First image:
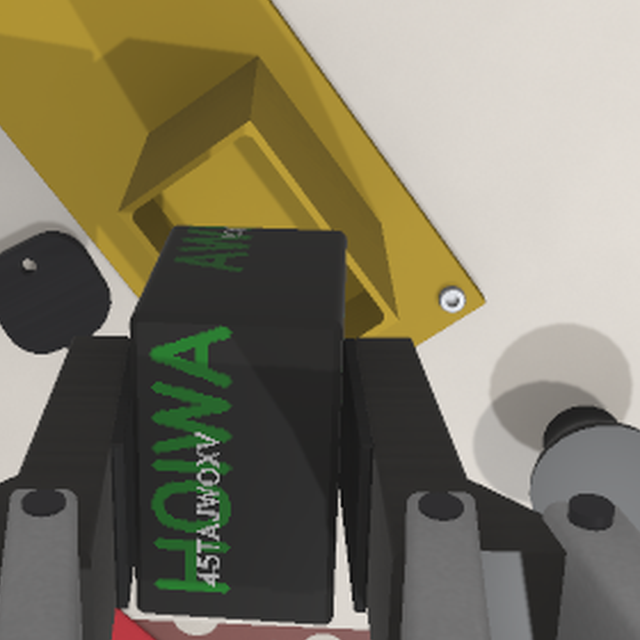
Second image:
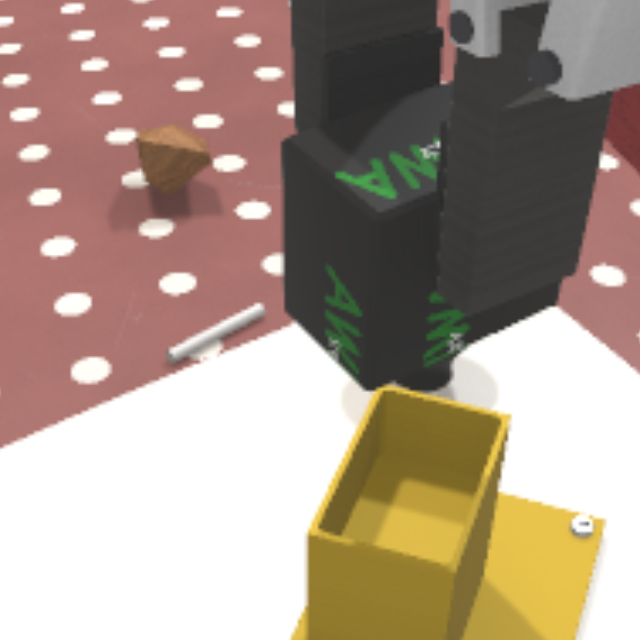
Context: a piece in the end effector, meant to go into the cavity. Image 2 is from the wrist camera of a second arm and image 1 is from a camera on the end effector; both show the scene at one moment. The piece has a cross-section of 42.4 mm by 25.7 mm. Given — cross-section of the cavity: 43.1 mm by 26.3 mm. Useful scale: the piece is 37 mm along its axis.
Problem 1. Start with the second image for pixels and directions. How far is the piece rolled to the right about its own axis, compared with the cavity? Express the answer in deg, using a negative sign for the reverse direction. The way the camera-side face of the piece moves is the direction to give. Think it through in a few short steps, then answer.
Across its leading end, its midline runs from [327, 350] to [509, 269]
Matched to the cavity, that would run from [388, 383] to [451, 242]
So it's rolled about 36° to the left
Answer: -36
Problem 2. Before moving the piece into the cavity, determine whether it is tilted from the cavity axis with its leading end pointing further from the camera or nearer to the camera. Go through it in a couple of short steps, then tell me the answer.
Leading end at [422, 307]
30 mm back along its center line: [435, 168]
If it were straight, that would be at [434, 162]
The difference has a component of 5.7 px nearer to the camera
At about 3.14 px/mm, that's 5.7 / 3.14 = 1.8 mm
Its rear end leans asin(1.8 / 30) = 3° that way, so its leading end points further from the camera
Answer: Further
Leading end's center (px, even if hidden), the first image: [257, 360]
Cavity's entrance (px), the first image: [259, 267]
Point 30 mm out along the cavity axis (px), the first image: [254, 335]
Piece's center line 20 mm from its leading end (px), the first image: [245, 418]
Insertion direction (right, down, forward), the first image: [0.06, -0.35, 0.93]
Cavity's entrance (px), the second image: [414, 470]
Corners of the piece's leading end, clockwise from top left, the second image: [288, 312], [468, 235], [552, 305], [369, 392]
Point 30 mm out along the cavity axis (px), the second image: [425, 356]
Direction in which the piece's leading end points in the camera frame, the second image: [0.00, 0.58, 0.81]
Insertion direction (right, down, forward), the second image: [0.00, 0.63, 0.78]
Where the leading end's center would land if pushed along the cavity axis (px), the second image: [408, 470]
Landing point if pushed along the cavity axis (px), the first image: [263, 262]
